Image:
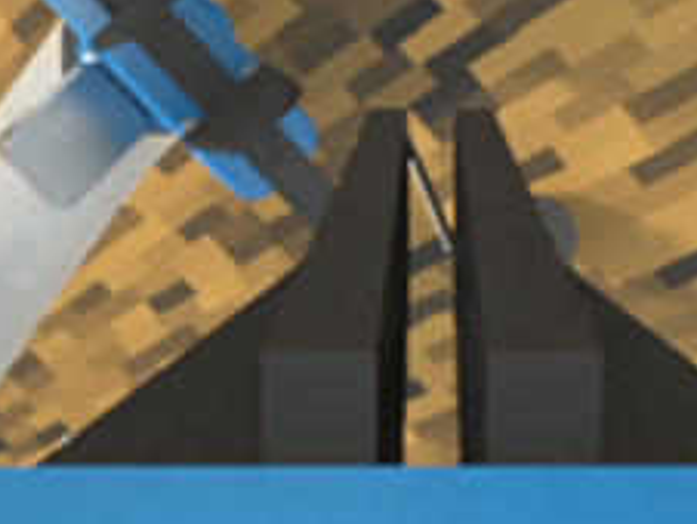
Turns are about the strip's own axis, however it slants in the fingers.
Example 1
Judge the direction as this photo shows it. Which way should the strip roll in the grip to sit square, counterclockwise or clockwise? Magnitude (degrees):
23° clockwise
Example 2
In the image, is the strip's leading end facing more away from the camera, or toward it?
Away
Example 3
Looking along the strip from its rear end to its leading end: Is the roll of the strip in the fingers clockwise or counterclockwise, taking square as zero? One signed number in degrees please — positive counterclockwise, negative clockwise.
23
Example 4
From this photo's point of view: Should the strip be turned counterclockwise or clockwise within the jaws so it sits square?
Clockwise
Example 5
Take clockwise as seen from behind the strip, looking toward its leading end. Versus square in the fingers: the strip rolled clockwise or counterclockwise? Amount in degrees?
23° counterclockwise
